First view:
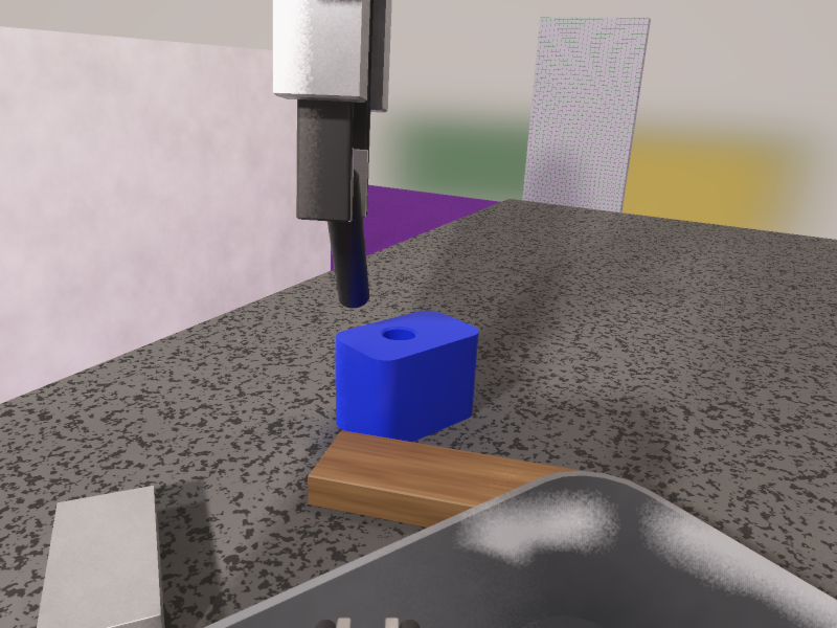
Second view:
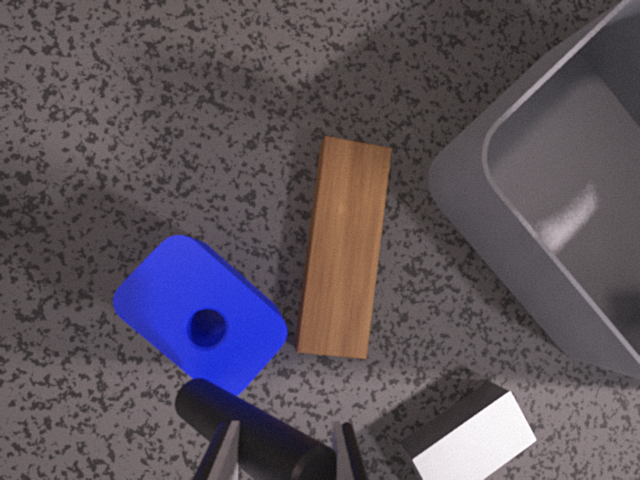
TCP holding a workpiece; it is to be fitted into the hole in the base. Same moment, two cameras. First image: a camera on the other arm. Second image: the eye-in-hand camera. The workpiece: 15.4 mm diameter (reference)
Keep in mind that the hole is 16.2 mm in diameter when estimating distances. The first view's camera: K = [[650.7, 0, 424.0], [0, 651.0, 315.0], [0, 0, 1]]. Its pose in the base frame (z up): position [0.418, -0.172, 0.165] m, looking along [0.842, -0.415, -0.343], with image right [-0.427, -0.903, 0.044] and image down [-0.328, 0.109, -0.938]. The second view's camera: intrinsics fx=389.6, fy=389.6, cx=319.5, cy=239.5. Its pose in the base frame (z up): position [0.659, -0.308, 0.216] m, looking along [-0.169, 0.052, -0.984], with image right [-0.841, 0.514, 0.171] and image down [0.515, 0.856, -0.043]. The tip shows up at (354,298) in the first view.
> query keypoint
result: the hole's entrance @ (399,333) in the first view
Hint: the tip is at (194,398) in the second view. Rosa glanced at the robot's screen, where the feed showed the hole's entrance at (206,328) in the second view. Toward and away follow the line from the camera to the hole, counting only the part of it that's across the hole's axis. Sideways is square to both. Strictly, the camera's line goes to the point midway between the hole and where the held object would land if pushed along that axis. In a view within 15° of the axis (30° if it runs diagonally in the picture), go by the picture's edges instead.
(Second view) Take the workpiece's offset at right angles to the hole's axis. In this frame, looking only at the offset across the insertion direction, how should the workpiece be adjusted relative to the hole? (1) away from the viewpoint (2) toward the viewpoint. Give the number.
2
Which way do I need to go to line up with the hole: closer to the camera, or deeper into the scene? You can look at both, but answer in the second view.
Closer to the camera.
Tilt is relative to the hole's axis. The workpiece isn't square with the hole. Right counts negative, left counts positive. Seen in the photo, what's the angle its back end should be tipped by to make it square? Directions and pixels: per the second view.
25.8°
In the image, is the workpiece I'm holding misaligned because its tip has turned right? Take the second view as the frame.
No
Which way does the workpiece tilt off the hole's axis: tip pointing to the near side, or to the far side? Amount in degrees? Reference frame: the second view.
far side, 14.8°
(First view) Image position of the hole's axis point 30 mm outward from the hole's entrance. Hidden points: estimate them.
(400,274)
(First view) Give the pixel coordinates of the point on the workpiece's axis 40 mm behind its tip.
(347,237)
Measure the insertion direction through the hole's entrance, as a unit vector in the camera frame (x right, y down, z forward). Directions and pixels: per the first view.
[-0.04, 0.94, 0.34]
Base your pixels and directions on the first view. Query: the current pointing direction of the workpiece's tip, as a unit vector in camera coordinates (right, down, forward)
[0.00, 0.65, 0.76]
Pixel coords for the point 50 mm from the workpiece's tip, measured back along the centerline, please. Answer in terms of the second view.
(264,445)
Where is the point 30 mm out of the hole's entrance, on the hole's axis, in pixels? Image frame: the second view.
(195,344)
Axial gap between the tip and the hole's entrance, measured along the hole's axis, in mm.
16 mm
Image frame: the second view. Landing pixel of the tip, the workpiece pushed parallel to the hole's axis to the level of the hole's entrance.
(199,384)
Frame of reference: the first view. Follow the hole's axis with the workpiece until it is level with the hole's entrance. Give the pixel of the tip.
(353,327)
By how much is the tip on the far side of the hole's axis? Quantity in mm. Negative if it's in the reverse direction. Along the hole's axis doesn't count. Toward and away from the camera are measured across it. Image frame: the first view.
+6
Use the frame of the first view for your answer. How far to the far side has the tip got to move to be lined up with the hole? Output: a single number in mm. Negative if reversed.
-6
